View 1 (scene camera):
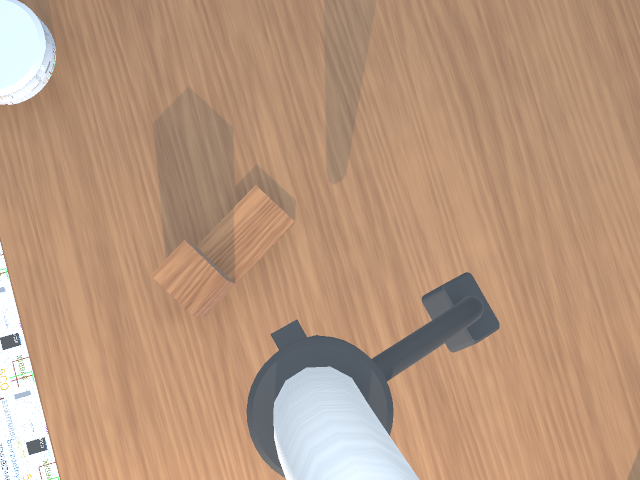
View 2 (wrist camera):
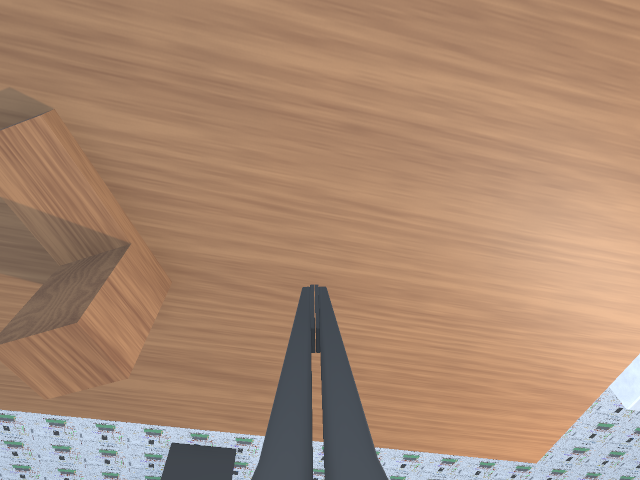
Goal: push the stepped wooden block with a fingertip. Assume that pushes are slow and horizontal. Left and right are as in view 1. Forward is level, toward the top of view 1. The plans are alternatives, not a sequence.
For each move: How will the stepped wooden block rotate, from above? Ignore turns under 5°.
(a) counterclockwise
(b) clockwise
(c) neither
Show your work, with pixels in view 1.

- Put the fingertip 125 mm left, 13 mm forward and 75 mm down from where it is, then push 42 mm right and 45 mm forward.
Center of mass: [207, 269]
Path: [166, 355] to [219, 299]
Looking along the push, its line passes 22 mm right of the center of mass.
Pushing on the right turns it counterclockwise.
Answer: a

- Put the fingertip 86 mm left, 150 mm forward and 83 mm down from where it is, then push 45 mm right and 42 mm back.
Center of mass: [207, 269]
Path: [218, 188] to [271, 238]
Looking along the push, its line passes 53 mm left of the center of mass.
Pushing on the left turns it clockwise.
Answer: b

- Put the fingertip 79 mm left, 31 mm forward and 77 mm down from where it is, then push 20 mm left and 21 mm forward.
Center of mass: [207, 269]
Path: [223, 332] to [199, 306]
Looking along the push, its line passes 27 mm left of the center of mass.
Pushing on the left turns it clockwise.
Answer: b

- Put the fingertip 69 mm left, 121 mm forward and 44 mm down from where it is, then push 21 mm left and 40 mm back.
Center of mass: [207, 269]
Path: [232, 217] to [204, 268]
The line of the push goes through the center of mass.
That leaves almost no lever to turn it.
Answer: c
